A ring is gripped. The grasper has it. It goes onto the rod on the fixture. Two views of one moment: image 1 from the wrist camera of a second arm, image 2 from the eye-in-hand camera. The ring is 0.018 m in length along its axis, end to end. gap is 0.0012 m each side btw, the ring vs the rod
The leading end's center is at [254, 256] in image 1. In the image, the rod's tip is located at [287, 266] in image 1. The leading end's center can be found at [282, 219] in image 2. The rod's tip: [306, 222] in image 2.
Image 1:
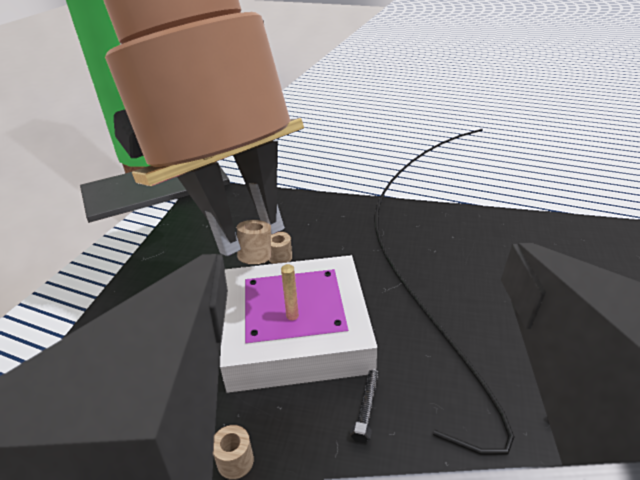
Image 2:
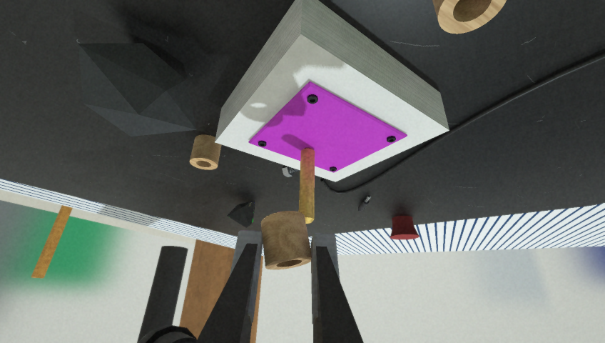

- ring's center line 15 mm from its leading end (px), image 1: [254, 231]
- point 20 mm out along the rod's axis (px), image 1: [284, 237]
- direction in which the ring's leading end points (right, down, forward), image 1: [-0.05, 0.90, 0.43]
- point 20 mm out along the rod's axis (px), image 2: [305, 266]
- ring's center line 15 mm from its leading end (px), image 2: [288, 255]
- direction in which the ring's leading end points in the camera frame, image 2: [-0.17, -0.85, 0.50]
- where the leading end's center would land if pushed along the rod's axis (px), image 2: [283, 211]
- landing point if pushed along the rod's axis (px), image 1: [254, 261]
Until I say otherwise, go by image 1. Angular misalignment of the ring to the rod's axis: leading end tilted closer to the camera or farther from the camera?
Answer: closer
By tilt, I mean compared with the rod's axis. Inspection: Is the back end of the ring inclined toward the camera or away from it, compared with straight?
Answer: The back end is inclined 11° away from the camera.
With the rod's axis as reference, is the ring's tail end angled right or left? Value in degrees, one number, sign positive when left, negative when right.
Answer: -7
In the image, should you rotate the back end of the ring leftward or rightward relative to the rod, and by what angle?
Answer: Leftward, 7°
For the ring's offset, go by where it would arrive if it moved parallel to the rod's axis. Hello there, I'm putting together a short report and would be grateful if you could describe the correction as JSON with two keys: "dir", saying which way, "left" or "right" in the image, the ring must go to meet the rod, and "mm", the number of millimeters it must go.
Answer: {"dir": "right", "mm": 17.1}
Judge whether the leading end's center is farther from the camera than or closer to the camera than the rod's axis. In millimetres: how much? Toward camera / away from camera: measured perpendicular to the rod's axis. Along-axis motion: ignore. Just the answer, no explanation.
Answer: farther, 8.4 mm
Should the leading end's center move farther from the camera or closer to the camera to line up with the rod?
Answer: closer
